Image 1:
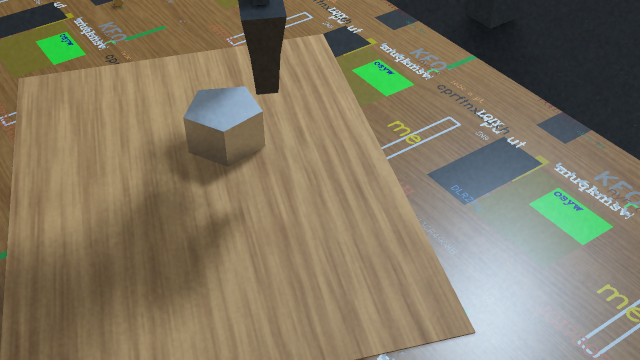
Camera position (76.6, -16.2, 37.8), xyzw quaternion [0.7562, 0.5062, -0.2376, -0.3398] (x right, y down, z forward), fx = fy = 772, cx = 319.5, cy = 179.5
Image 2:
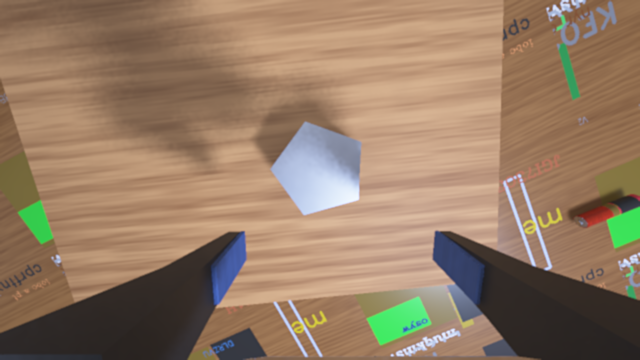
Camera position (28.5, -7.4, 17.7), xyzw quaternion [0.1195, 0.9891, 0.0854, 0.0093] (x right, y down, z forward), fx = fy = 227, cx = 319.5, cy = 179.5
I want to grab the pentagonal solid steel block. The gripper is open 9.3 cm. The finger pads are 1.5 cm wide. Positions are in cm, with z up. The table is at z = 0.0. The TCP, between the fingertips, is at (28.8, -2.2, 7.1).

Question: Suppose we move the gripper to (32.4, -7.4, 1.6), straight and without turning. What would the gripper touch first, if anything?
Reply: The pentagonal solid steel block

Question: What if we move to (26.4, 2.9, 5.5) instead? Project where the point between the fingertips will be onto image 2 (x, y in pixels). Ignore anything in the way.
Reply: (394, 300)

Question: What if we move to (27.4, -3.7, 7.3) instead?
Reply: (361, 210)

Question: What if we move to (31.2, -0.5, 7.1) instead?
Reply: (301, 284)

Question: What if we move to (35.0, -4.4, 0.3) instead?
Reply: (249, 197)

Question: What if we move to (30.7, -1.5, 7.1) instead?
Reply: (306, 266)

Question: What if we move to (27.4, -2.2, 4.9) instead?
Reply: (359, 222)
